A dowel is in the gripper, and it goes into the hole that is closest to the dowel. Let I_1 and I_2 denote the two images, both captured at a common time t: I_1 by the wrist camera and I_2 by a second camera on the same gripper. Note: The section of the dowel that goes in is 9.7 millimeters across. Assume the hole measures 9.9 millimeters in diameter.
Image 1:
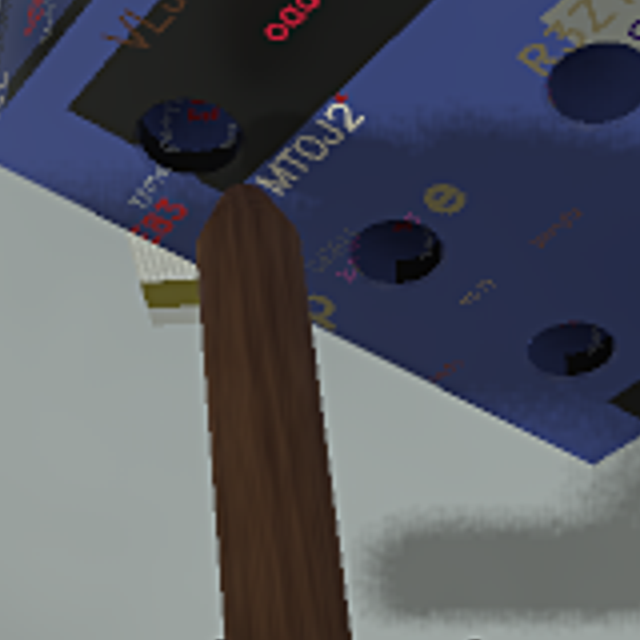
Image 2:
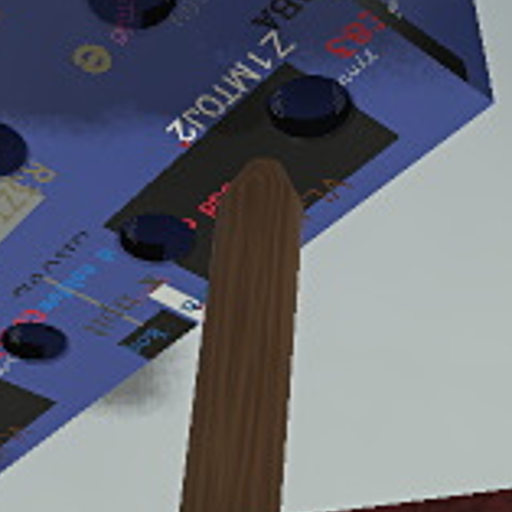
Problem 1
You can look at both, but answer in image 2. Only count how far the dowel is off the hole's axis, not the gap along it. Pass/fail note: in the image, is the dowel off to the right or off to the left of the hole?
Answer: Off to the left
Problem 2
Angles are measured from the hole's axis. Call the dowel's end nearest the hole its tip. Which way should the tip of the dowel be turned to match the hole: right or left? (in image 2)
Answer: Left
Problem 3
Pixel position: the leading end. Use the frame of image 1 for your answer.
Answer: x=243, y=201
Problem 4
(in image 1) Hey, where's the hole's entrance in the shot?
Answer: x=189, y=141
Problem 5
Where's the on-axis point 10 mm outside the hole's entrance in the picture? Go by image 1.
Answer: x=183, y=217
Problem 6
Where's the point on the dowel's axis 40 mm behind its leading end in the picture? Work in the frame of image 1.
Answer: x=280, y=563
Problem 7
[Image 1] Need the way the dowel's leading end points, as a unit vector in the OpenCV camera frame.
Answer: [-0.11, -0.82, 0.56]
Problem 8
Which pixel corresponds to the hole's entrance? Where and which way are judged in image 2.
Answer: x=309, y=110
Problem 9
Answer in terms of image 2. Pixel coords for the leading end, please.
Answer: x=264, y=171
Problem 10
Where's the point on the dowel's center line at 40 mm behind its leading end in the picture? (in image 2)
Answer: x=233, y=473
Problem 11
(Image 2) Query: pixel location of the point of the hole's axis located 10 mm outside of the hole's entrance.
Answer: x=314, y=172
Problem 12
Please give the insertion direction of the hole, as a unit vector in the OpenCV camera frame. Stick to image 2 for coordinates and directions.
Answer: [0.00, -0.83, 0.55]
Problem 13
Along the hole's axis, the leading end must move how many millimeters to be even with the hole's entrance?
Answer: 9 mm
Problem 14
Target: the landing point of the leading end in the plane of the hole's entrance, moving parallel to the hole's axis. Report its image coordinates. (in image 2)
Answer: x=261, y=116
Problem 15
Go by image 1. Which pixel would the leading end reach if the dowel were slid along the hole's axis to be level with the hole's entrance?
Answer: x=247, y=134
